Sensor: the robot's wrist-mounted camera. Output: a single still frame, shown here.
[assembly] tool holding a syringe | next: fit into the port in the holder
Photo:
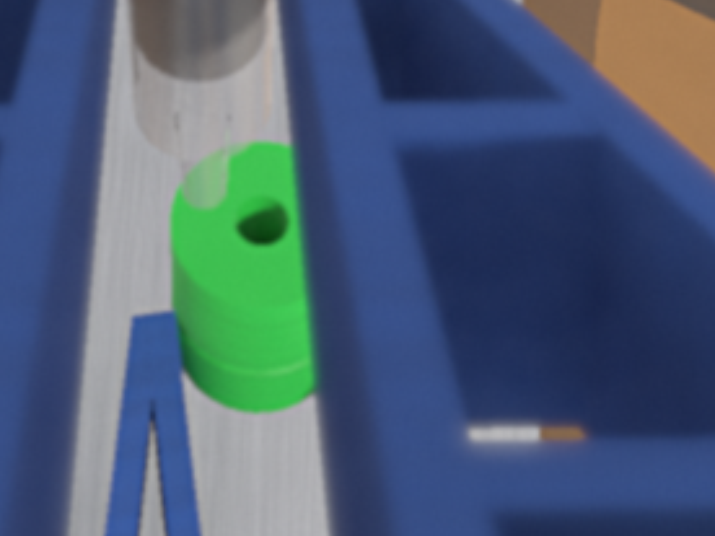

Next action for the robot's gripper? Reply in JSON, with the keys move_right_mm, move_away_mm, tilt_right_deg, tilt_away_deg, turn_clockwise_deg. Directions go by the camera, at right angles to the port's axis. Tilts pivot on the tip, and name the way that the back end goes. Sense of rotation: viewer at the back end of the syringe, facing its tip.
{"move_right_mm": 6.0, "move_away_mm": 1.4, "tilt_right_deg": 1, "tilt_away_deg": 0, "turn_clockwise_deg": 0}
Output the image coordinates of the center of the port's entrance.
(261, 220)
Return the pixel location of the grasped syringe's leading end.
(204, 189)
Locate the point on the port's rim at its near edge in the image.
(261, 246)
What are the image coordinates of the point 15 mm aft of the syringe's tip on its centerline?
(201, 102)
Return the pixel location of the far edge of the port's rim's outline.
(261, 195)
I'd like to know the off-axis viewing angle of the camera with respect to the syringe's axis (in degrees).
32
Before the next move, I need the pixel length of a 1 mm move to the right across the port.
9.5
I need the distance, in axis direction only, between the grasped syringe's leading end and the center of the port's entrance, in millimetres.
7.8
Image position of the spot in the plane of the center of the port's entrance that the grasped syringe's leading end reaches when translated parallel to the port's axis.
(204, 231)
